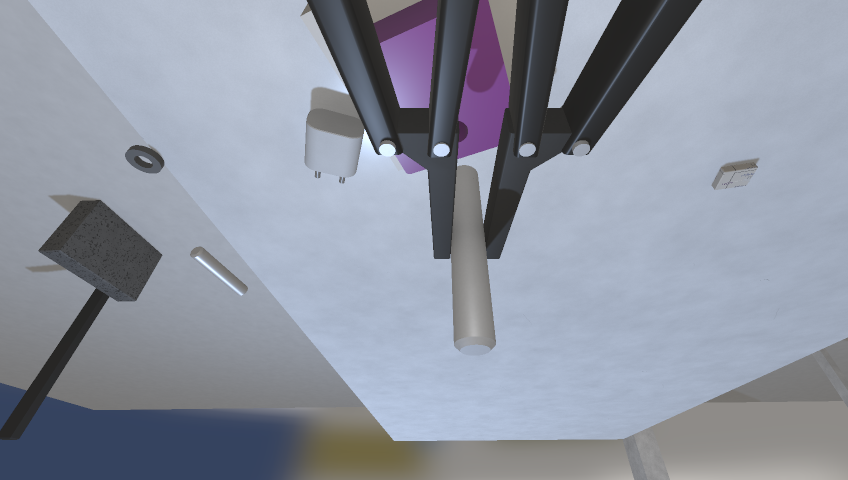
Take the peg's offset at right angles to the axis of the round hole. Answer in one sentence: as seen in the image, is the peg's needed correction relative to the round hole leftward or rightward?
Its needed correction is leftward.
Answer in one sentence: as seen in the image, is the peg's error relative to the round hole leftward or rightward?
Its error is rightward.
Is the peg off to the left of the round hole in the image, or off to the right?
It's off to the right.
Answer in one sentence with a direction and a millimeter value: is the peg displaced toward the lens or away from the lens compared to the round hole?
It is displaced 3.2 mm toward the lens.
